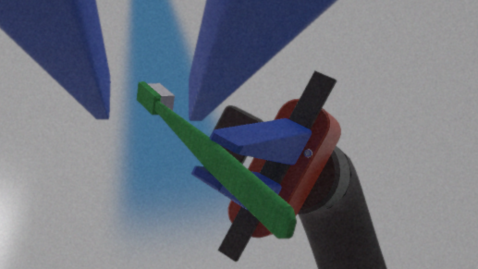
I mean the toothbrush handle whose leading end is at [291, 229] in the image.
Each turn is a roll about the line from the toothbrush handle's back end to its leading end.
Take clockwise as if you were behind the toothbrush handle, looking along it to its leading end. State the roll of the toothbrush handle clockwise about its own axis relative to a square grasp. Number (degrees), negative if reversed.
+24

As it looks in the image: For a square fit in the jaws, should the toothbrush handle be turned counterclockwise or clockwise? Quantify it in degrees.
clockwise, 24°

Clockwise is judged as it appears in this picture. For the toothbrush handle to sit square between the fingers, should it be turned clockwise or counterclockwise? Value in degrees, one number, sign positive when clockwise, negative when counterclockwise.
+24

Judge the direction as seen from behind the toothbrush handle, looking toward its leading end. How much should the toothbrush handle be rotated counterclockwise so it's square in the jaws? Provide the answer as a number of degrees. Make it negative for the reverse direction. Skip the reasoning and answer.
+24
